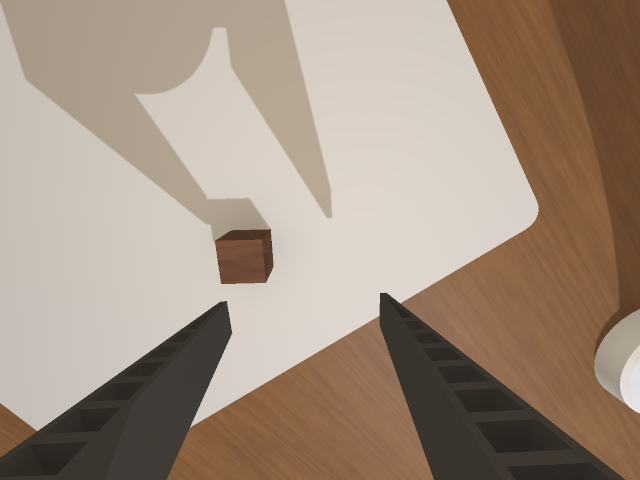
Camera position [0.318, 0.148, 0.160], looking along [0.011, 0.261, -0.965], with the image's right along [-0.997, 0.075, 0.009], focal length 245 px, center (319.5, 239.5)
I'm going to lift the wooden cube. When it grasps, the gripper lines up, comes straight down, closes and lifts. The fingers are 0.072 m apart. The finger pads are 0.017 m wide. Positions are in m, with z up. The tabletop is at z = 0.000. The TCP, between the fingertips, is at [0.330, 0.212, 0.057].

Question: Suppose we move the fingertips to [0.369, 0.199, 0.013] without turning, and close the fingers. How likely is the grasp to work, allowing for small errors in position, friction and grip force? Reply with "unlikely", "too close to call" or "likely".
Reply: likely

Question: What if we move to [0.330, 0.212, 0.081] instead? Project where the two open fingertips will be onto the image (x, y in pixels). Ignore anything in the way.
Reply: [207, 354] and [395, 344]
